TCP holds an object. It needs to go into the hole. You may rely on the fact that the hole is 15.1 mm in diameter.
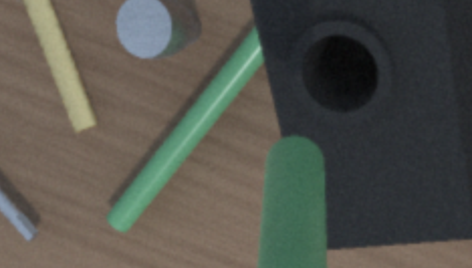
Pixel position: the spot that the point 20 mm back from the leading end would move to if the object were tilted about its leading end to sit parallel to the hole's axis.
(262, 213)
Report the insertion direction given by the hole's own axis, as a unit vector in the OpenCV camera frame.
[0.21, -0.55, 0.81]
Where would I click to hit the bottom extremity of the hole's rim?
(340, 112)
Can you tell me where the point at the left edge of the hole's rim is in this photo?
(301, 71)
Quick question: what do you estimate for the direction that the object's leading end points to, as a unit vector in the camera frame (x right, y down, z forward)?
[-0.04, -0.57, 0.82]
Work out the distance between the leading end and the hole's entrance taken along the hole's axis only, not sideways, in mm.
29.8
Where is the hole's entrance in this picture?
(339, 74)
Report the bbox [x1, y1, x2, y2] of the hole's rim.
[301, 34, 378, 112]
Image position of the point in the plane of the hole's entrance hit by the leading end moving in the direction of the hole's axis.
(334, 104)
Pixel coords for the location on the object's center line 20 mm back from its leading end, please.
(293, 216)
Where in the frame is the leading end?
(294, 163)
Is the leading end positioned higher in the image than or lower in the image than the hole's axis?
Lower
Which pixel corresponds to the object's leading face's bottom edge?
(295, 190)
